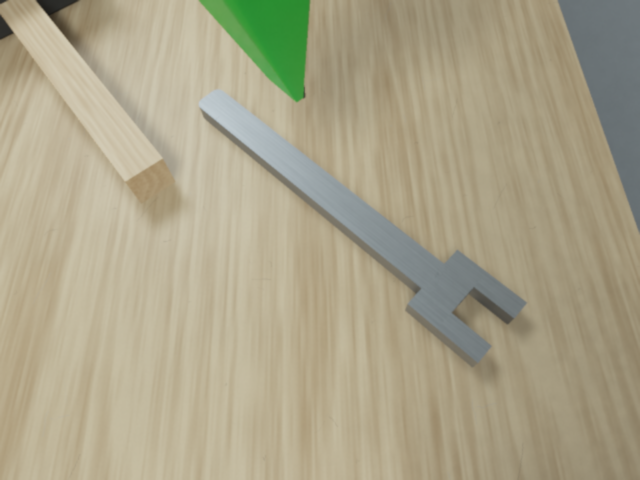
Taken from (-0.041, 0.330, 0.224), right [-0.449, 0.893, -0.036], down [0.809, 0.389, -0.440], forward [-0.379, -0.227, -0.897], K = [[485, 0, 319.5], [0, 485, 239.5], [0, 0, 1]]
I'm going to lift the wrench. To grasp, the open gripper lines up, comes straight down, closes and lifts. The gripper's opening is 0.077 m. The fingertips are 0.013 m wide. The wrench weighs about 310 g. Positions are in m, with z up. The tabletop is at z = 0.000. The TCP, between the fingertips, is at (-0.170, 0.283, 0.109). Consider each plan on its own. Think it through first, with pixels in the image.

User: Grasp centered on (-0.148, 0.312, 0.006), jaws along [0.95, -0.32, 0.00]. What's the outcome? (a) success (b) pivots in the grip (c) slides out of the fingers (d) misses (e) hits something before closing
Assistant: Open fingertips: (347, 297) and (451, 197)
Their height above the table: 0.006 m
Way in: clear.
The fingers overlap it by 0.004 m from their tips.
Width at the pads: 0.017 m
Once gripped, the pads press on it head-on.
Weight: about 310 g
Center of mass: (348, 213), 0.032 m horizontally from the middle of where it's gripped
The pads can hold that.
Answer: a

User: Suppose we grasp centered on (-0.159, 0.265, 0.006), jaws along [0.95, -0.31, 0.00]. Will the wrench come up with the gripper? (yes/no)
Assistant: Open fingertips: (272, 240) and (375, 149)
Their height above the table: 0.006 m
Way in: clear.
The fingers overlap it by 0.004 m from their tips.
Width at the pads: 0.016 m
Once gripped, the pads press on it head-on.
Weight: about 310 g
Center of mass: (348, 213), 0.017 m horizontally from the middle of where it's gripped
The pads can hold that.
Answer: yes
